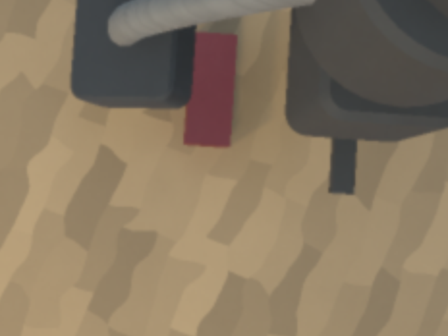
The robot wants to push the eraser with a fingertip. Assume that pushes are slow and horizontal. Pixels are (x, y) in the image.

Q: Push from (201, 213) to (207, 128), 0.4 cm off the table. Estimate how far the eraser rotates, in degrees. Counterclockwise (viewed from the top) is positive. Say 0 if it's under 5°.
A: 0
